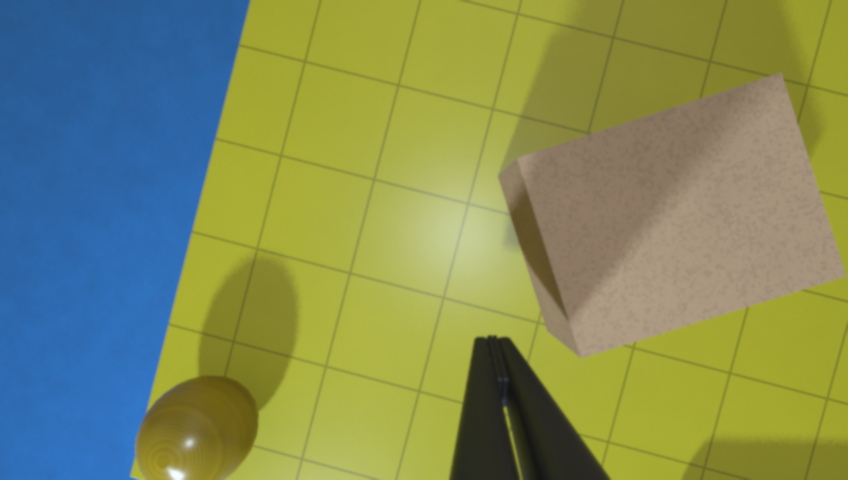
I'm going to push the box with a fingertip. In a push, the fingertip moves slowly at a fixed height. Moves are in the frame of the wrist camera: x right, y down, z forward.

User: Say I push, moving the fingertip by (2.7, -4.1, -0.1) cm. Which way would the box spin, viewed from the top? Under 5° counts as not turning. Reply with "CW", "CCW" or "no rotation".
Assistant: CW

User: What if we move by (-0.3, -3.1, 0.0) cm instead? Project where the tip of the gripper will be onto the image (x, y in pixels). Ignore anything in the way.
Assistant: (483, 266)
